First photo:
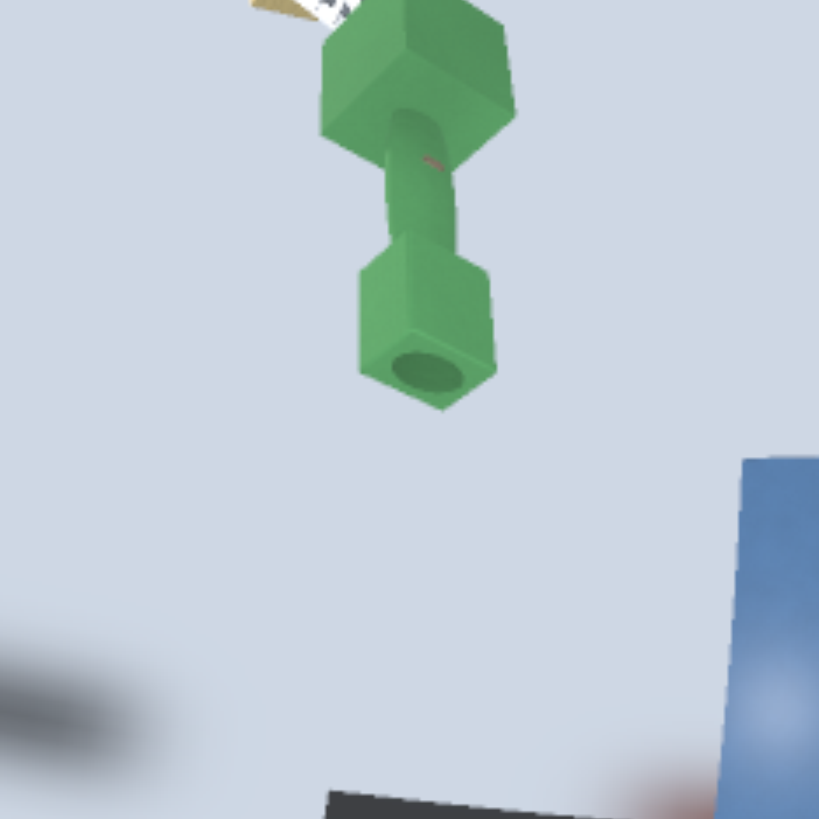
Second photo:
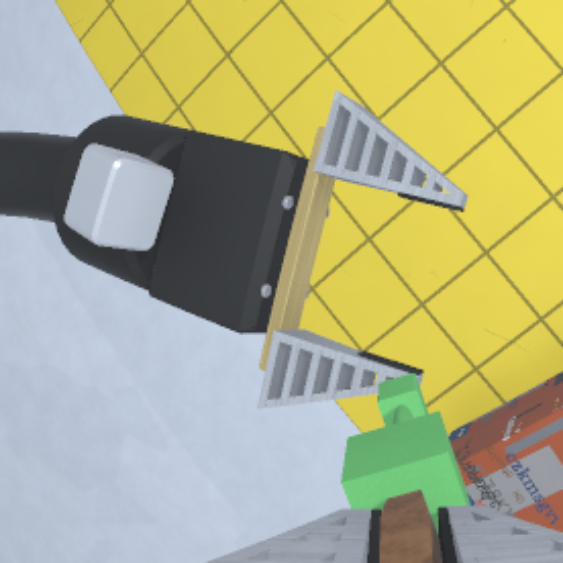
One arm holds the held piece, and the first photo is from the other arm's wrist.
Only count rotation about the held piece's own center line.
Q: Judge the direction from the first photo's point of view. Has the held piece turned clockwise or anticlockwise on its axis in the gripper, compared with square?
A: clockwise
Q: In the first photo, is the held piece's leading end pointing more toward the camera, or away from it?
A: toward
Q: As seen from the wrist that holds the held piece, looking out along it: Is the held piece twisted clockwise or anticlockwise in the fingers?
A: anticlockwise
